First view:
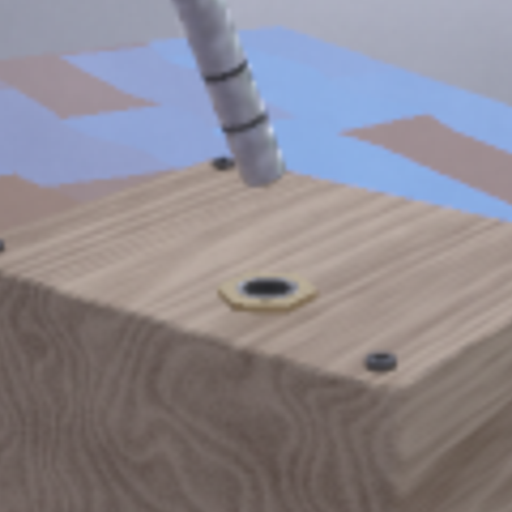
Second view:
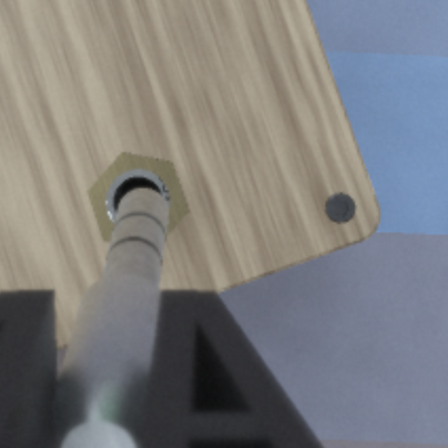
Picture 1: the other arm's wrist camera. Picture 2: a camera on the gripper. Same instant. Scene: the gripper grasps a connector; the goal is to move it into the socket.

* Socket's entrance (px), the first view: (267, 288)
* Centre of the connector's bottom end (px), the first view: (266, 179)
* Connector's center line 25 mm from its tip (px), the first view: (202, 10)
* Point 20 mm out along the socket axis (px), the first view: (265, 150)
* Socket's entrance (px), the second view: (138, 201)
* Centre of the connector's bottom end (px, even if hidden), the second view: (144, 209)
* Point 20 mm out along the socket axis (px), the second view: (133, 205)
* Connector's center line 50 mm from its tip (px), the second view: (105, 422)
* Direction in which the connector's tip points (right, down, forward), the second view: [0.00, -0.23, 0.97]
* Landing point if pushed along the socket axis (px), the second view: (146, 205)
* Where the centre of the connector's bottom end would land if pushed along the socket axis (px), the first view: (268, 291)
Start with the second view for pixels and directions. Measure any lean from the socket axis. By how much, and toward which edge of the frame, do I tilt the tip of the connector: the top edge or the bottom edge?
20° toward the bottom edge
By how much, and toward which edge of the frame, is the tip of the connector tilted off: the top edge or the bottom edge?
20° toward the top edge
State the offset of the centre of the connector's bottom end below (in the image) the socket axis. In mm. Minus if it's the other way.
0.6
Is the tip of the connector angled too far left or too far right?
Too far right
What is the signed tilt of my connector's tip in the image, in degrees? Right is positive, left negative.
3°
